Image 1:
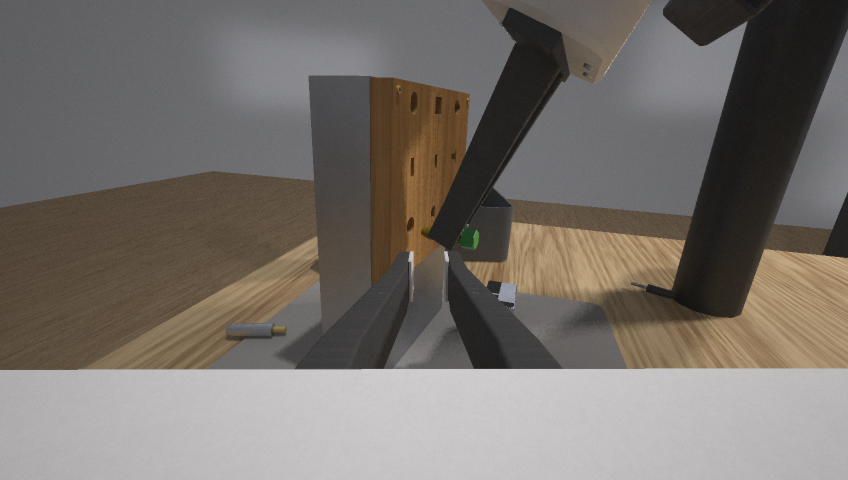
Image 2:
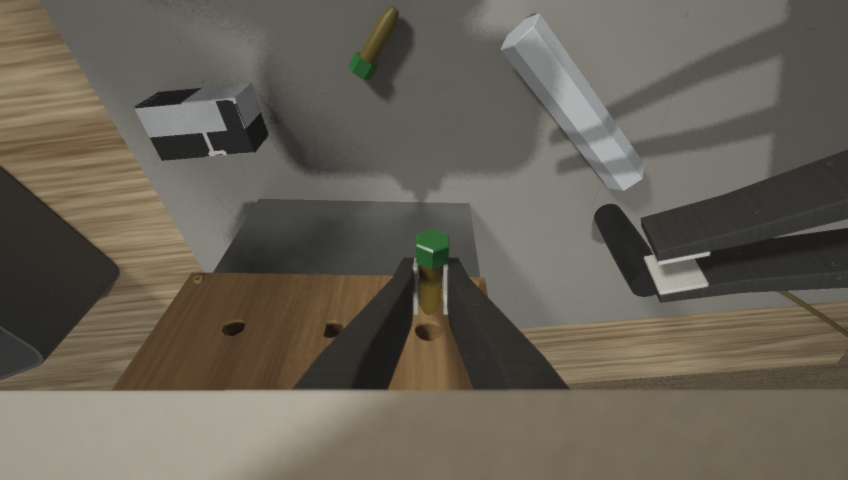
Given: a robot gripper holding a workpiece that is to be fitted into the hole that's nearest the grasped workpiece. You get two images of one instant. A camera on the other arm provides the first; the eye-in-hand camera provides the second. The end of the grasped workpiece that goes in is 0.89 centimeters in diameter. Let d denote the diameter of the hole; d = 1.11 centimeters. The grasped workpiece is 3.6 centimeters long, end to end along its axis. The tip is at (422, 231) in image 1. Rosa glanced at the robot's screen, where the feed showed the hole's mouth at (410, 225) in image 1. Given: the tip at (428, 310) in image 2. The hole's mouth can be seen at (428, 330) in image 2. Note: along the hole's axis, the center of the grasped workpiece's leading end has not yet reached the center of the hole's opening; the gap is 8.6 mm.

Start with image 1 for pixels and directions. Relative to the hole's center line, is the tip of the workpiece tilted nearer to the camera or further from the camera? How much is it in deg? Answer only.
1 degree further
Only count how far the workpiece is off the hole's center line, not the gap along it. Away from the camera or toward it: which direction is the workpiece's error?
Away from the camera.
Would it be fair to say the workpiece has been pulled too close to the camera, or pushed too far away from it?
pushed
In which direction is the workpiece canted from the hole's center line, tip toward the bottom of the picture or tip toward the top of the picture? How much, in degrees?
1 degree down
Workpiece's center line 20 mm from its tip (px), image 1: (451, 236)
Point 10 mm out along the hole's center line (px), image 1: (424, 227)
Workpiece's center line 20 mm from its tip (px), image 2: (430, 274)
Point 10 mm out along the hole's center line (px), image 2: (429, 313)
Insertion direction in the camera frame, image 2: [-0.03, 0.80, 0.60]
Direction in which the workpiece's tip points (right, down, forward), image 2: [-0.04, 0.79, 0.61]
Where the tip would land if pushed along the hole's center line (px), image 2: (428, 325)
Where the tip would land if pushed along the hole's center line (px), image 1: (410, 229)
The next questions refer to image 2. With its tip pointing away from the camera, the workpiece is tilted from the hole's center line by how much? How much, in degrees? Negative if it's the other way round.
1
